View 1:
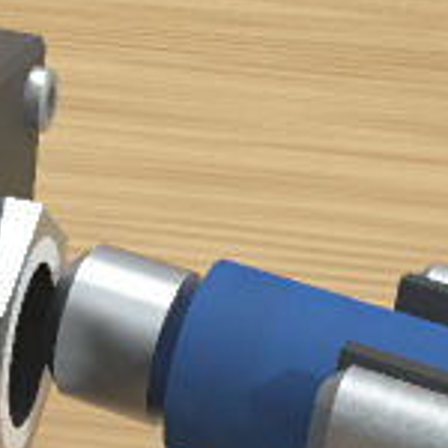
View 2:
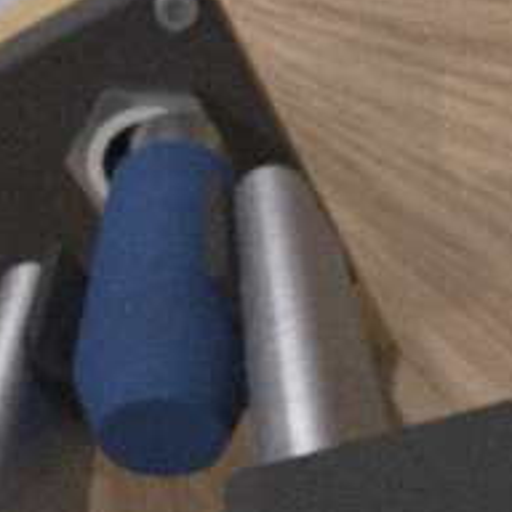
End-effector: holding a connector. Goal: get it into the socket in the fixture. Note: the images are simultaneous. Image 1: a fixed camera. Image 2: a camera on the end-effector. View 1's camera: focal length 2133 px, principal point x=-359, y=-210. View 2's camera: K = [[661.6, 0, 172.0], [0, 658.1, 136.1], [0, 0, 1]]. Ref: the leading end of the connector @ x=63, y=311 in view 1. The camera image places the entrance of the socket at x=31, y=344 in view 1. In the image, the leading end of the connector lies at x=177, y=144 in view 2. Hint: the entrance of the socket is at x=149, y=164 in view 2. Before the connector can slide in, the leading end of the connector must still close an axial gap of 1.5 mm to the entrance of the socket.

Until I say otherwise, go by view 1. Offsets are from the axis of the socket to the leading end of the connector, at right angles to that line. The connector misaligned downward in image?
No
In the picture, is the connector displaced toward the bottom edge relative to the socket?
No
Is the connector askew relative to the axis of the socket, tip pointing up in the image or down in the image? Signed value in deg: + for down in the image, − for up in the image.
-6
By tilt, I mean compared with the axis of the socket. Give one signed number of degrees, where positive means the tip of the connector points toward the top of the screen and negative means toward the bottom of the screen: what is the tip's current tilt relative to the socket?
6
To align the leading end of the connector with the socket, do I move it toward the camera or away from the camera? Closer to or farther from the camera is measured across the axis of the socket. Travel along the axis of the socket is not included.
toward
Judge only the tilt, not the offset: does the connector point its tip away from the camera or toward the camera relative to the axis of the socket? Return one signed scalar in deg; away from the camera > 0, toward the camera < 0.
5
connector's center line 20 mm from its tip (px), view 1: x=260, y=377
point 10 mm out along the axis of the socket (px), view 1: x=132, y=366
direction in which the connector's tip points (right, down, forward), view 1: [-0.84, -0.19, 0.51]
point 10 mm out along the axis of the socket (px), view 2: x=150, y=193
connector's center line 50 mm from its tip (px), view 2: x=163, y=414
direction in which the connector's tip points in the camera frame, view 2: [0.04, -0.53, 0.85]
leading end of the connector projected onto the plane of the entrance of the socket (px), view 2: x=177, y=140
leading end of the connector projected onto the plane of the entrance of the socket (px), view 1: x=48, y=308
